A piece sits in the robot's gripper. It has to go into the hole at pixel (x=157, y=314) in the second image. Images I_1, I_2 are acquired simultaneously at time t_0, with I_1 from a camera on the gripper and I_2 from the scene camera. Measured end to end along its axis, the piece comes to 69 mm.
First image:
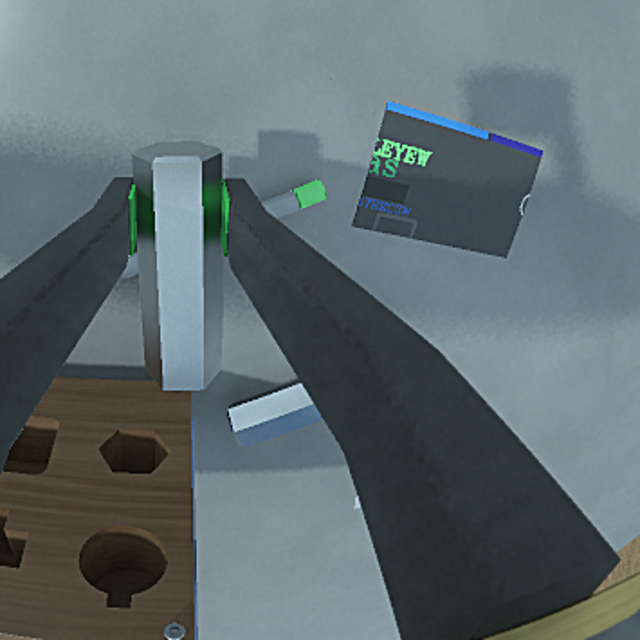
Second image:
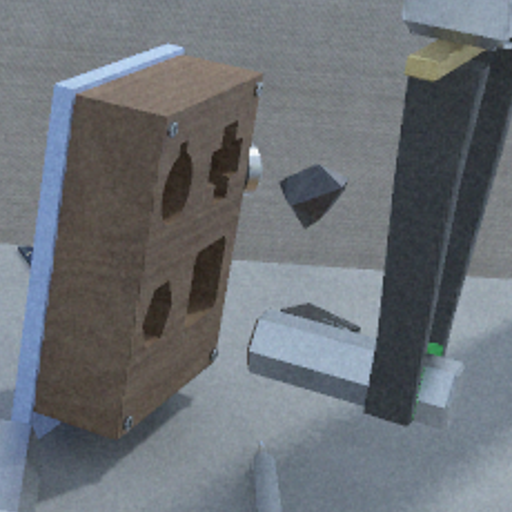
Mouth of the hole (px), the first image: (134, 450)
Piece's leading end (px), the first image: (183, 373)
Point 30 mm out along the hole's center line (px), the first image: (130, 388)
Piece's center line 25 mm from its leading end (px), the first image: (181, 302)
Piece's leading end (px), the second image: (256, 339)
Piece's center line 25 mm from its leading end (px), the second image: (326, 359)
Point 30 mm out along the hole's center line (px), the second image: (233, 337)
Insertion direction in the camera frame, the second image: [-0.86, -0.25, 0.44]
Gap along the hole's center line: 44.1 mm
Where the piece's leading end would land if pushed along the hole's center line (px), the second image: (141, 304)
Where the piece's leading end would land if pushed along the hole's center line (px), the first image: (181, 469)
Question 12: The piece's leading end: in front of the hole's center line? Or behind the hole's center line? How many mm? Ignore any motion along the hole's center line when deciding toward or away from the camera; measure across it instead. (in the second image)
19.7 mm in front
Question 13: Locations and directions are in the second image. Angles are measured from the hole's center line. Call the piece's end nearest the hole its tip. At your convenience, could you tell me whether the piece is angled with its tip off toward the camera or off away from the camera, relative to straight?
Toward
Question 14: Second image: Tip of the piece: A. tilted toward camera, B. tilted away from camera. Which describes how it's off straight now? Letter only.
A
